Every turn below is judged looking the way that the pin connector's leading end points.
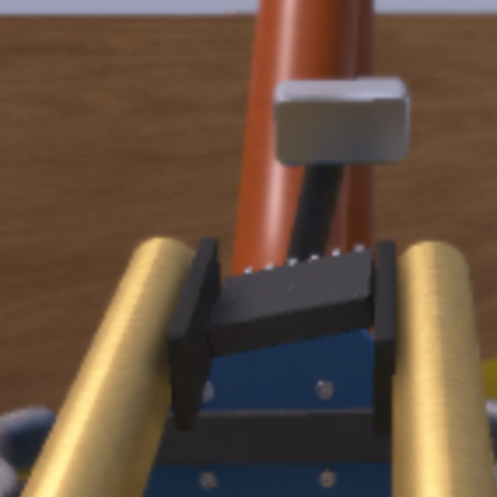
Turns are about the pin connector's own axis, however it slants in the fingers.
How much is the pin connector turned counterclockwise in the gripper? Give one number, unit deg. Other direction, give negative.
13
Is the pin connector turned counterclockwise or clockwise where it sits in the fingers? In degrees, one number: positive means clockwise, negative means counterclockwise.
-13
